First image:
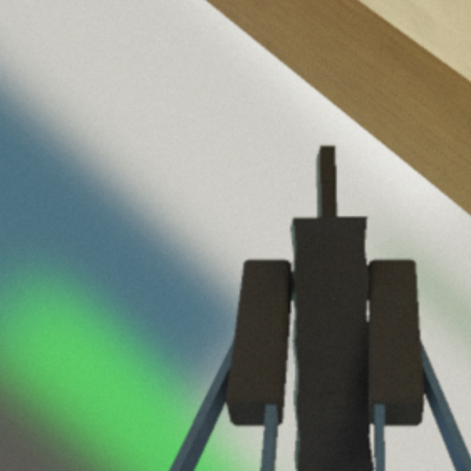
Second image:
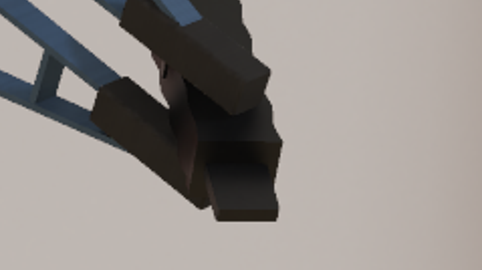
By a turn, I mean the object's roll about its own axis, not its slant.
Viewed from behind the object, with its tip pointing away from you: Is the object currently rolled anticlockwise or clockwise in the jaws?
Clockwise

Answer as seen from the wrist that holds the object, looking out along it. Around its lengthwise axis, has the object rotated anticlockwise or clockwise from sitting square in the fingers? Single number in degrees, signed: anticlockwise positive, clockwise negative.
-7

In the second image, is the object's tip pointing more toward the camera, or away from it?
Toward
